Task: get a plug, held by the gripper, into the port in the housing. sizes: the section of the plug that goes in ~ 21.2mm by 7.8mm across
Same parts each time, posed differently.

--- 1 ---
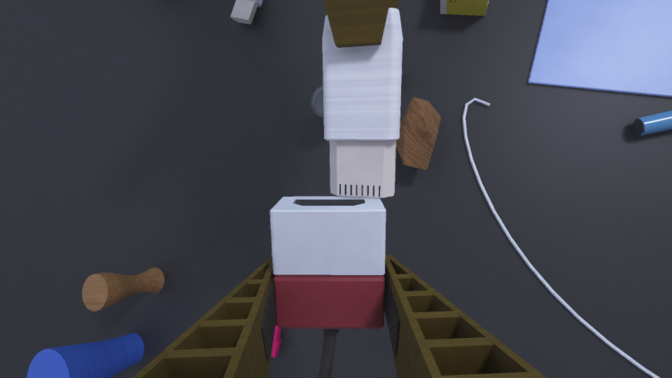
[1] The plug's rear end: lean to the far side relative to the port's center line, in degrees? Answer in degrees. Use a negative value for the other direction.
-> -2

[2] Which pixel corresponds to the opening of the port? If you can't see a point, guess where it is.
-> (329, 202)

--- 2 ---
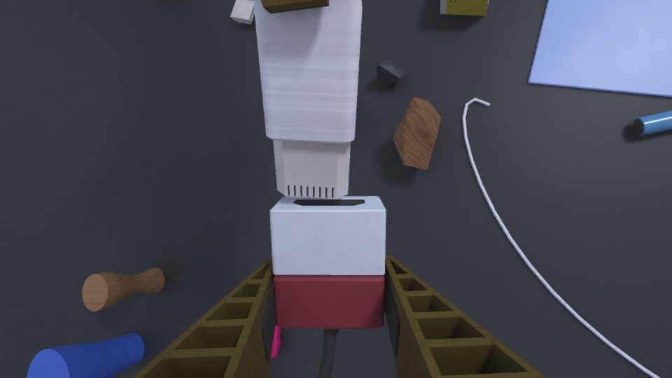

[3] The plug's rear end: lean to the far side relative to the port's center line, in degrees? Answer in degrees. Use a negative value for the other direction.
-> -20

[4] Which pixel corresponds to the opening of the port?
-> (329, 202)

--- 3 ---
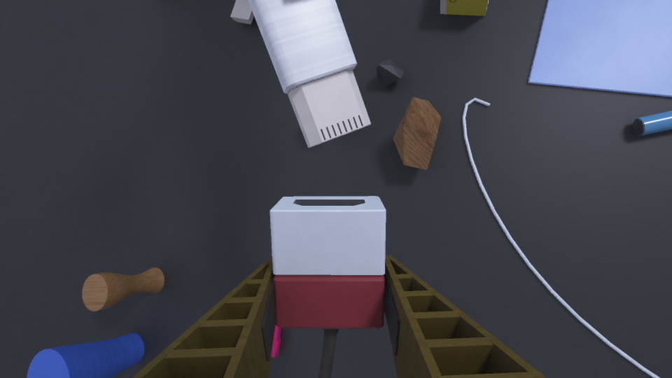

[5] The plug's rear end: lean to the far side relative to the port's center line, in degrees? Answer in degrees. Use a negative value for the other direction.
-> +1

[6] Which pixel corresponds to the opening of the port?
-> (329, 202)

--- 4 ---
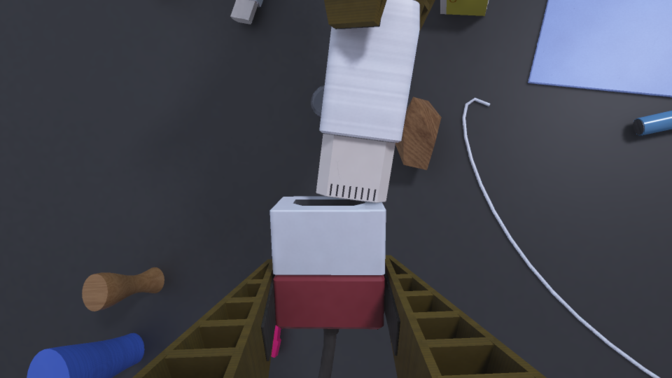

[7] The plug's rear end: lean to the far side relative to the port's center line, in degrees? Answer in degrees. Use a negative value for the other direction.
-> 0

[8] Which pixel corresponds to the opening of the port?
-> (329, 202)

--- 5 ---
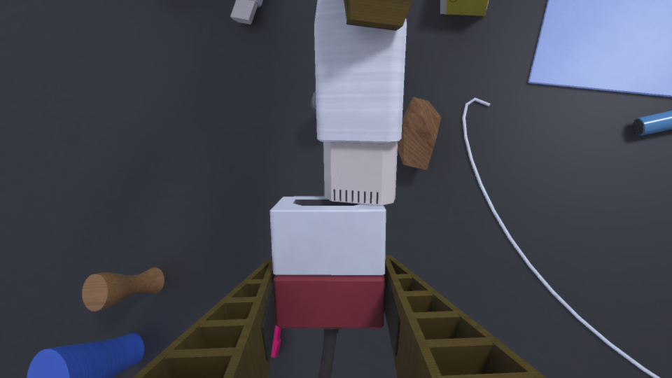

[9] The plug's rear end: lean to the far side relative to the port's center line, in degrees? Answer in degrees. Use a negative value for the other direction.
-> -5

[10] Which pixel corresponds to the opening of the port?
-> (329, 202)

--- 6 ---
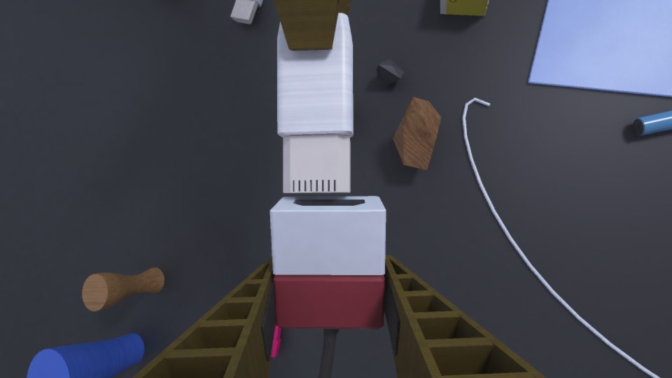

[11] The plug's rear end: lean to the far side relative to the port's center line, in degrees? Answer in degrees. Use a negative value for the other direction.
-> +11

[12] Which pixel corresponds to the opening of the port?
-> (329, 202)

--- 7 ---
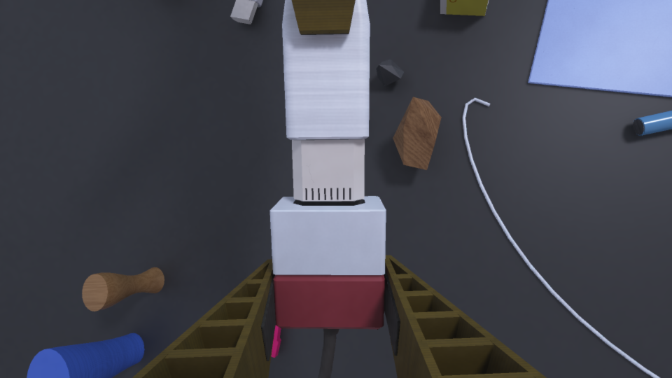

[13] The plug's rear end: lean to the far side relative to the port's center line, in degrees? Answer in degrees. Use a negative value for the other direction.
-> 0

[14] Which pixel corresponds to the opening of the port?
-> (329, 202)

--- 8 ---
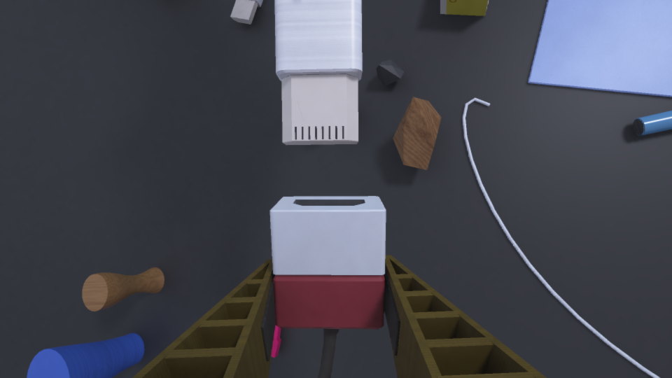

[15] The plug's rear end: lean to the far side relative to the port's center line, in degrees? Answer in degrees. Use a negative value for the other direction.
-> +9

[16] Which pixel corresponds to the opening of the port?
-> (329, 202)
